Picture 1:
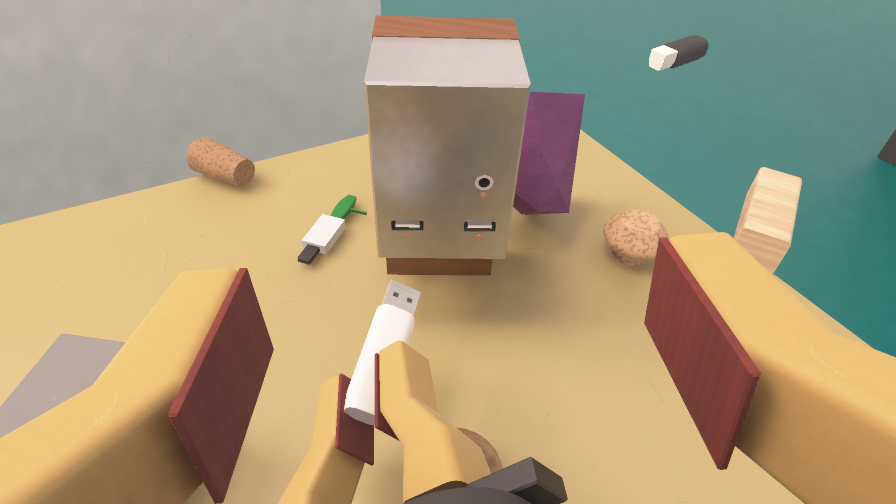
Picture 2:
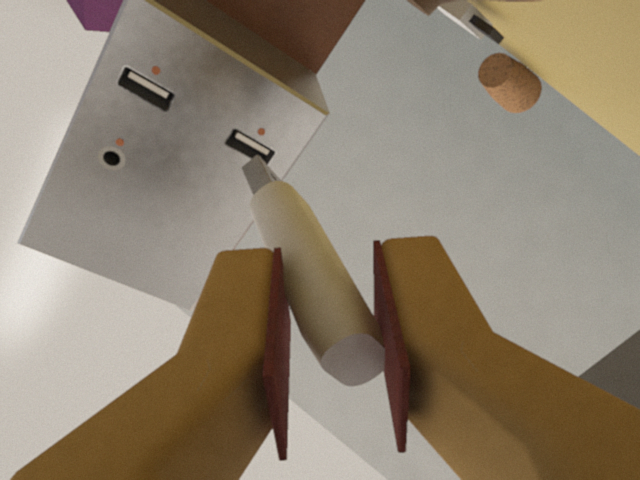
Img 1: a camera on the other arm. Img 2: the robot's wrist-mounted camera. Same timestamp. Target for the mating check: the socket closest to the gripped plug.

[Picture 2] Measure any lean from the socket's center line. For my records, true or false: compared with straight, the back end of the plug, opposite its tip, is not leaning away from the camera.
False

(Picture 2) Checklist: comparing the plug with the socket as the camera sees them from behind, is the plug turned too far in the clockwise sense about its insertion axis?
Yes

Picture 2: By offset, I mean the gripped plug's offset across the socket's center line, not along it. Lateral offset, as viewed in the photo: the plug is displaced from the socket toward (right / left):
Right

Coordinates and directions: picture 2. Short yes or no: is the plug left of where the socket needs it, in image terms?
No

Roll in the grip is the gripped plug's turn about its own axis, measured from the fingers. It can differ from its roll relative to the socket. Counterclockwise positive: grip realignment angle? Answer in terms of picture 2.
-29.2°

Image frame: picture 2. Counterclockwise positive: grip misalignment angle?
+29.2°

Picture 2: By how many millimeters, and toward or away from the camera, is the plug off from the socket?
5.3 mm toward the camera.

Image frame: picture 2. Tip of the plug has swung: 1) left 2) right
1

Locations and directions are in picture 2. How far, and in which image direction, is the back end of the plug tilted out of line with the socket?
12.8° to the right
